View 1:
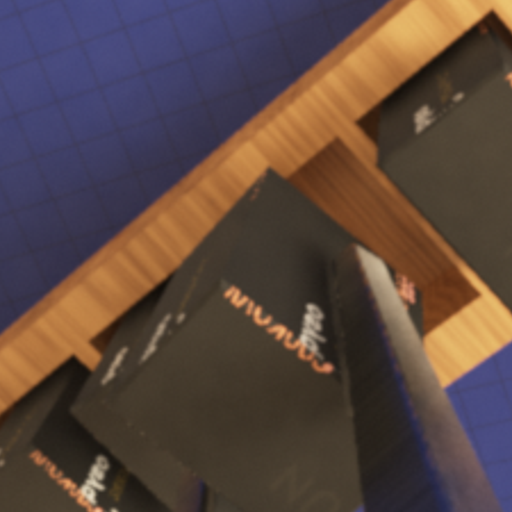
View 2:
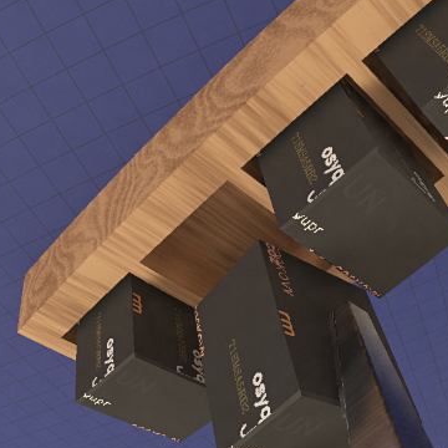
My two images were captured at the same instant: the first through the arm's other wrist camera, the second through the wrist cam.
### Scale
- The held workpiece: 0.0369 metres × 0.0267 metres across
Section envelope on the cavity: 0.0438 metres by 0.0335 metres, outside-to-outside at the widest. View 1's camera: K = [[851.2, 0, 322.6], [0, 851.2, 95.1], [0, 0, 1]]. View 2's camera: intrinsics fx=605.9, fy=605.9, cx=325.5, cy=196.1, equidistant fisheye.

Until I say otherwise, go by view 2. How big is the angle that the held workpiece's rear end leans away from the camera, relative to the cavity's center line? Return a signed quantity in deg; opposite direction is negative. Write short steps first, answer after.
If it were straight, the held workpiece would be seen about 48° from end-on
It's seen about 48° from end-on
Its rear end leans 48 - 48 = 0°
Answer: 0

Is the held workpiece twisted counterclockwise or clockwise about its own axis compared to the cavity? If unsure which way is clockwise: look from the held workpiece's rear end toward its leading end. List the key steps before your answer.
Across its leading end, its midline runs from (252, 326) to (313, 266)
Matched to the cavity, that would run from (247, 324) to (317, 268)
So it's rolled about 8° counterclockwise
Answer: Counterclockwise

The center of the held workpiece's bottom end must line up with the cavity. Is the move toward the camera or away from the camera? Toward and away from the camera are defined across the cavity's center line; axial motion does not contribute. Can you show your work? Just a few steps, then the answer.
View 2: leading end at (281, 297), cavity at (242, 262)
View 1: leading end at (300, 276), cavity at (347, 266)
Let g be the gap along the axis, d the offset away from view 2's camera, and s the offset to the right in view 2
s ≈ 7.6 mm
In view 2 it looks 11.2 mm out along the axis: 0.69 g + 0.72 d - 0.02 s = 11.2
In view 1 it looks 3.1 mm out along the axis: 0.45 g - 0.86 d + 0.22 s = 3.1
Solving: g = 11.8 mm, d = 4.5 mm
Answer: Toward
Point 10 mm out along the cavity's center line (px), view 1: (344, 290)
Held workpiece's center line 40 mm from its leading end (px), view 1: (268, 408)
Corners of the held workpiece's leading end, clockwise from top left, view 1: (270, 169), (416, 290), (328, 376), (185, 262)
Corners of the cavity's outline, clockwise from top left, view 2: (139, 262), (227, 179), (339, 261), (255, 327)
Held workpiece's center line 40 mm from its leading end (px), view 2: (320, 427)
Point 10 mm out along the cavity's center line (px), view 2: (248, 288)
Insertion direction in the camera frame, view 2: [-0.26, -0.60, 0.76]
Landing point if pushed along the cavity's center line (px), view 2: (272, 267)
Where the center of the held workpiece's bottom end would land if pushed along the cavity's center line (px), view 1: (306, 248)

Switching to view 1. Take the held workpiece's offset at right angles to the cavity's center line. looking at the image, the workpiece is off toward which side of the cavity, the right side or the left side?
the left side

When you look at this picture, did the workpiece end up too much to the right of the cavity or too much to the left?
left
